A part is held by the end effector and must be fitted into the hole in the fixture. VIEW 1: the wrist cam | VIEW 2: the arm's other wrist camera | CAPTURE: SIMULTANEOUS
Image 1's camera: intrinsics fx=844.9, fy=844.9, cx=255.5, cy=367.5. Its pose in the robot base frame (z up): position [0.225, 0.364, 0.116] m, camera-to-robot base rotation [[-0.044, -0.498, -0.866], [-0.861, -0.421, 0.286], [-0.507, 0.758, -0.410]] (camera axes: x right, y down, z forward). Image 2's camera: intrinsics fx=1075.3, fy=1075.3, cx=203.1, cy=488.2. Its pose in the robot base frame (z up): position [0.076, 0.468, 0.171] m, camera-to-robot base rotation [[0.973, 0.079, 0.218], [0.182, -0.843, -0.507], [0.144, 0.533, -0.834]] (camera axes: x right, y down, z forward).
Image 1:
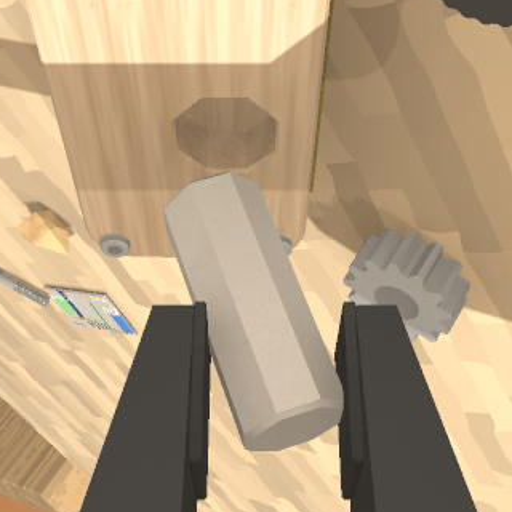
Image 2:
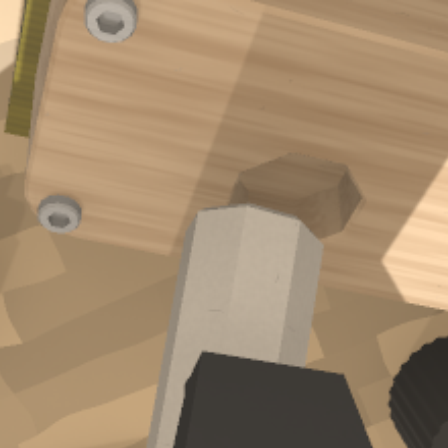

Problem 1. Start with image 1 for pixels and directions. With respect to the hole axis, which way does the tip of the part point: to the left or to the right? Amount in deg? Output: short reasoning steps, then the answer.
Tip at (209, 203)
30 mm back along its center line: (266, 349)
If it were straight, that would be at (204, 351)
The difference has a component of 61.5 px to the right
At about 6.19 px/mm, that's 61.5 / 6.19 = 9.9 mm
Its back end leans asin(9.9 / 30) = 19° that way, so its tip points to the left
Final answer: Left, 19 degrees
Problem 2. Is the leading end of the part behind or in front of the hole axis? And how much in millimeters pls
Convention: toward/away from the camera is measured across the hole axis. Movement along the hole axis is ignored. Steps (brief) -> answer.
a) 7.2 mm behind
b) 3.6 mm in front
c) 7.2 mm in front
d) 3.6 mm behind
Image 1: tip at (209, 203), hole at (225, 137)
Image 2: tip at (254, 232), hole at (294, 205)
Let g be the gap along the axis, d the offset away from image 1's camera, and s the offset to the right in image 1
s ≈ -2.5 mm
In image 1 it looks 11.3 mm out along the axis: 0.73 g + 0.68 d + 0.01 s = 11.3
In image 2 it looks 2.9 mm out along the axis: 0.74 g - 0.29 d + 0.61 s = 2.9
Solving: g = 8.8 mm, d = 7.2 mm
Final answer: a
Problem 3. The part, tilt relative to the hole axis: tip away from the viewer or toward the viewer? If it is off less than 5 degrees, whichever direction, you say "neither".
neither
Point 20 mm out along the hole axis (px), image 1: (223, 230)
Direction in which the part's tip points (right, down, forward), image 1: [-0.33, -0.87, 0.37]
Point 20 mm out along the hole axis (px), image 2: (300, 322)
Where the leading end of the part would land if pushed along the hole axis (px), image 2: (253, 181)
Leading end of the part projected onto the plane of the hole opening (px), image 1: (210, 164)
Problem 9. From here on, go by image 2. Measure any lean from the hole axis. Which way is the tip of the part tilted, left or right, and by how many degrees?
Right, 11 degrees
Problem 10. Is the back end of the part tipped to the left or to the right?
left
